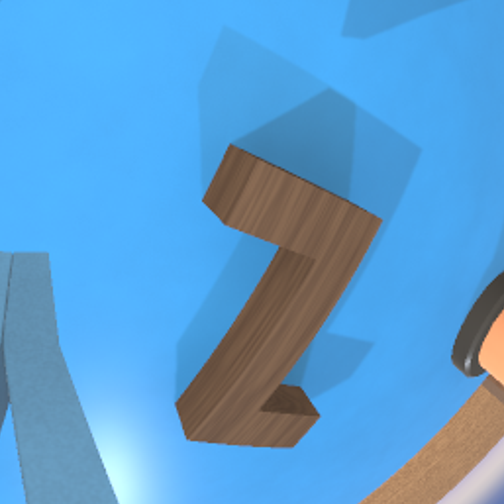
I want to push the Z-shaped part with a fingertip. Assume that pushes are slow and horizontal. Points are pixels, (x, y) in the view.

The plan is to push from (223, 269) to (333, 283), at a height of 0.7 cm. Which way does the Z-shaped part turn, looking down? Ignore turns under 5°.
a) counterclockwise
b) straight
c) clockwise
c
